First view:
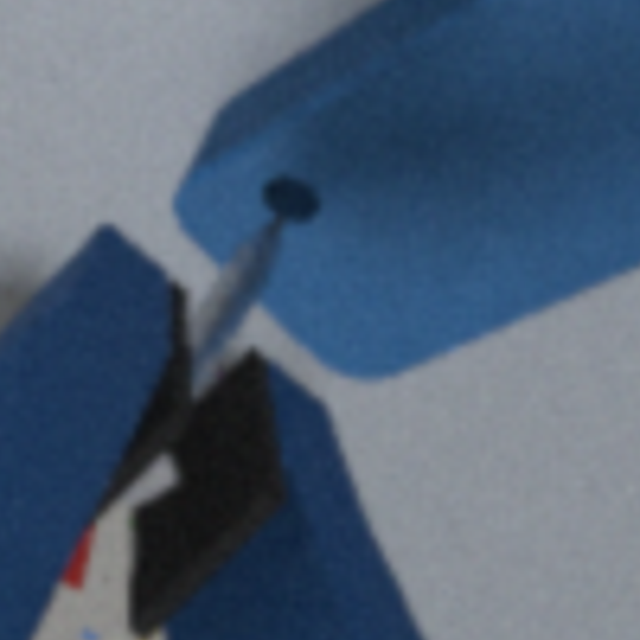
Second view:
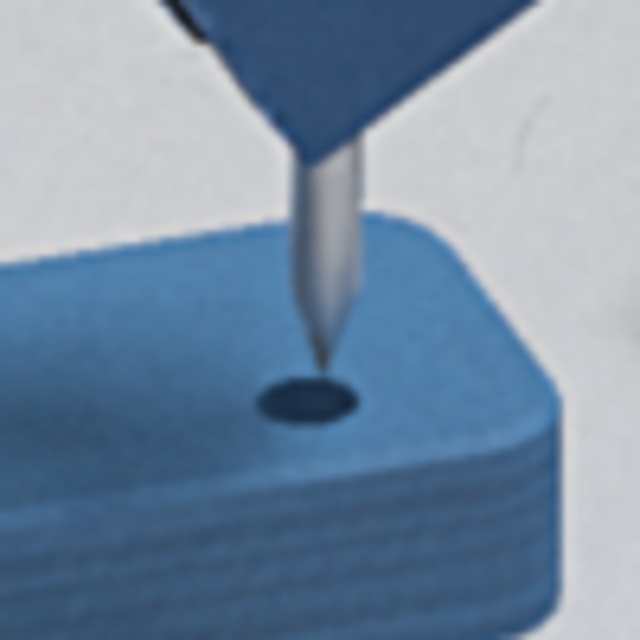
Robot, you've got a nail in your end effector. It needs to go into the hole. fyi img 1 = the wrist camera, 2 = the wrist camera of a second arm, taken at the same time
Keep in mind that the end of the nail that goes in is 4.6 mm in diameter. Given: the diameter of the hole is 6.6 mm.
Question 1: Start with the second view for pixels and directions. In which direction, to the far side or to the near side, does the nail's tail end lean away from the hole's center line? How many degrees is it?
7.2° to the near side
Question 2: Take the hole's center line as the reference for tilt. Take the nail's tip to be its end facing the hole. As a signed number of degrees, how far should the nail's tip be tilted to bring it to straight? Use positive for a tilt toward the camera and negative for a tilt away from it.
+7.2°
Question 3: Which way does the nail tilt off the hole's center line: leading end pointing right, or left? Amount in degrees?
2.3° left
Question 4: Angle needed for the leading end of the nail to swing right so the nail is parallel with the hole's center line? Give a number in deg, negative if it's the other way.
2.3
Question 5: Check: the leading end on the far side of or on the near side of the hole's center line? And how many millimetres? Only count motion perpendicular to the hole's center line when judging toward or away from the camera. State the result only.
1 mm to the far side
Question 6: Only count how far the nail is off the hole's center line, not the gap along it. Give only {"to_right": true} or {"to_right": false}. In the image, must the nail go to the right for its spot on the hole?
{"to_right": false}
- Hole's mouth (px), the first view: (290, 199)
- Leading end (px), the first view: (282, 217)
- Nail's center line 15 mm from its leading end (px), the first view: (229, 301)
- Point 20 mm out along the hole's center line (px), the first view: (238, 329)
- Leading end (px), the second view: (322, 370)
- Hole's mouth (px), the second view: (308, 401)
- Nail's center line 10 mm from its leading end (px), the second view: (324, 240)
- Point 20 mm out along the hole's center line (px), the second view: (297, 117)
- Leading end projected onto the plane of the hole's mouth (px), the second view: (323, 394)
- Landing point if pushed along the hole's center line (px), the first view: (286, 207)
